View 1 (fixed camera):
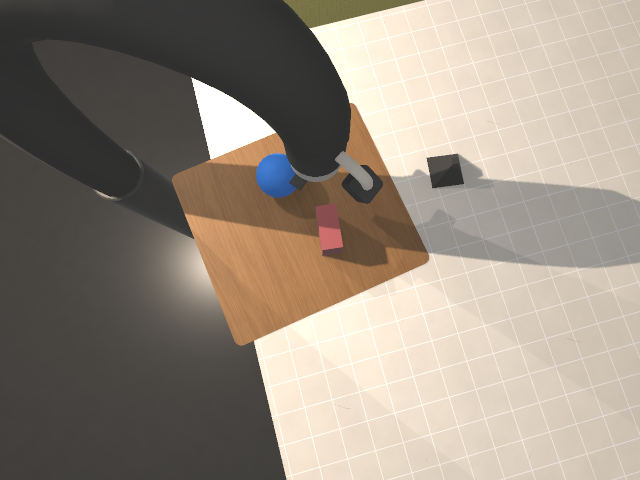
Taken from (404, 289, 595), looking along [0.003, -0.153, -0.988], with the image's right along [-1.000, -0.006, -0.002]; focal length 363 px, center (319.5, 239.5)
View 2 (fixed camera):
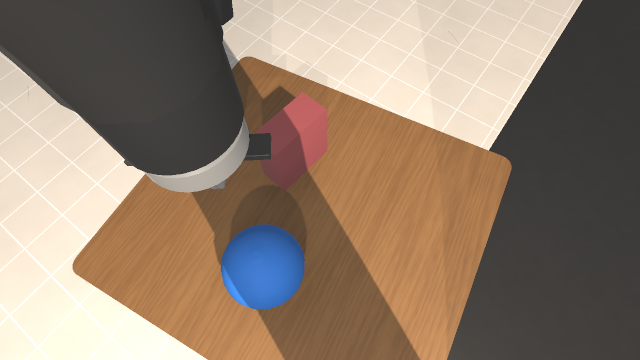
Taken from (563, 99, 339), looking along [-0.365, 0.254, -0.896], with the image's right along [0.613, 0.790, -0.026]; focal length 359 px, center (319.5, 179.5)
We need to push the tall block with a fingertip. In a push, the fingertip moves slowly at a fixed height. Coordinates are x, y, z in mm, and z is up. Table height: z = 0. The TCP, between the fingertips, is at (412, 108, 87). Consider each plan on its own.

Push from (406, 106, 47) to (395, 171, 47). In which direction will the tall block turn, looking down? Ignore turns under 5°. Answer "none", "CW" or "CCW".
none

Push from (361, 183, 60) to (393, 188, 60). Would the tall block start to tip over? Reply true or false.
true

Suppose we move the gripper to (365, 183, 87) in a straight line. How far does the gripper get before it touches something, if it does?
All the way

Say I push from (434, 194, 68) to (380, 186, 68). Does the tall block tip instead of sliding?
Yes.

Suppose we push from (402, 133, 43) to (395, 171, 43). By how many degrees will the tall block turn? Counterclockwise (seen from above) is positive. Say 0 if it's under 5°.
0

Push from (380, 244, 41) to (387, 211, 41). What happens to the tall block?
It slides along with almost no turn.
